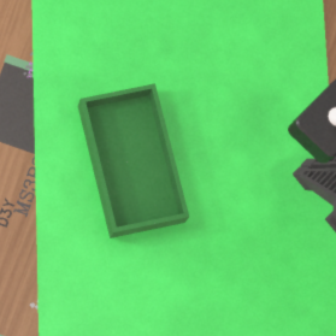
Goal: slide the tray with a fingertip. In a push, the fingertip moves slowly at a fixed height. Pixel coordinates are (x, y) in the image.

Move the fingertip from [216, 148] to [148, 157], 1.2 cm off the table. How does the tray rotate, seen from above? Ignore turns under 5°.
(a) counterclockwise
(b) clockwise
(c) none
c

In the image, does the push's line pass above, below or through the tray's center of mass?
Through it

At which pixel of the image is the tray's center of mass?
[132, 161]

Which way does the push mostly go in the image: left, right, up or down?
left
